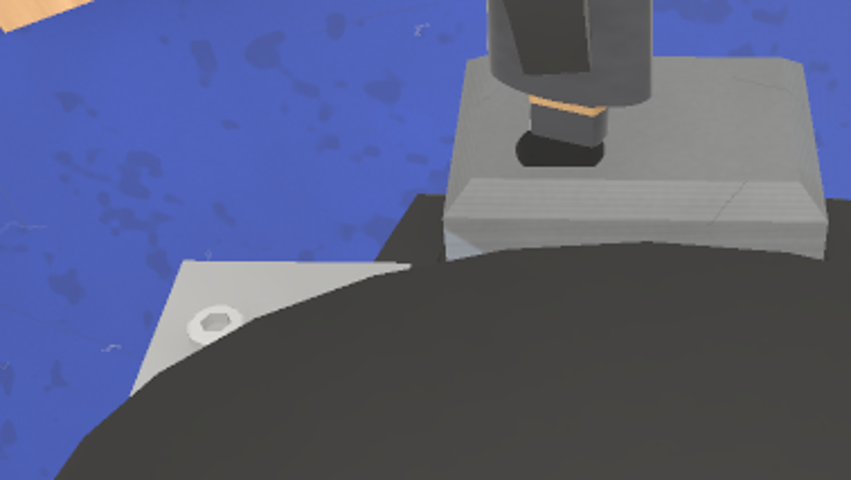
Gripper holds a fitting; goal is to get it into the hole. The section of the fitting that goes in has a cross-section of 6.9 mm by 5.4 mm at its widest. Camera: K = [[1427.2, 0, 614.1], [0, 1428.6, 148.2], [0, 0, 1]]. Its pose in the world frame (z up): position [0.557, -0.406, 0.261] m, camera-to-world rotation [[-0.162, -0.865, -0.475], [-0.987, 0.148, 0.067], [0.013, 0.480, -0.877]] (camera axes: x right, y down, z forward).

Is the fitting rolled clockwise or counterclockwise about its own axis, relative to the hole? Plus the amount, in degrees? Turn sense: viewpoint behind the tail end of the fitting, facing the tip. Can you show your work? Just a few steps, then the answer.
Across its tip, its midline runs from (533, 120) to (607, 137)
Matched to the hole, that would run from (530, 128) to (610, 129)
So it's rolled about 20° clockwise
Answer: Clockwise, 20°

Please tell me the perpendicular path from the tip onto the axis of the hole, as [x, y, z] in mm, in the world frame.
[0.3, 0.9, -1.0]

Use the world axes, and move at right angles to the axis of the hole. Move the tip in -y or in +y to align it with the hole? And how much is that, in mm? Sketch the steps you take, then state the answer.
Move right ≈ -0.9 mm, along [-0.16, -0.99, -0.03]
Move away from the camera ≈ 1.0 mm, along [0.18, 0.00, -0.98]
y: -0.9 × -0.99 + 1.0 × 0.0 = 0.9 mm
Answer: +y, 0.9 mm

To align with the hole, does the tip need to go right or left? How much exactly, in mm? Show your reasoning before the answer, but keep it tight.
Tip at (570, 128), hole at (560, 148)
Gap along the axis ≈ 3.0 mm
Pushed straight in, it lands at (570, 156)
Its miss has a component of 10.5 px right
Scale that way ≈ 11.43 px/mm
Offset = 10.5 / 11.43 = 0.9 mm
Answer: Left, 0.9 mm

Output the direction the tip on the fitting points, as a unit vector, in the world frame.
[-0.98, 0.16, -0.14]

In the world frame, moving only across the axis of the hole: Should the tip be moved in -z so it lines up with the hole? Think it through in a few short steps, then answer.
Move right ≈ -0.9 mm, along [-0.16, -0.99, -0.03]
Move away from the camera ≈ 1.0 mm, along [0.18, 0.00, -0.98]
z: -0.9 × -0.03 + 1.0 × -0.98 = -1.0 mm
Answer: Yes

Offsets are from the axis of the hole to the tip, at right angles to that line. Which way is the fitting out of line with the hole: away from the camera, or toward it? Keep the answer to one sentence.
It is out of line toward the camera.
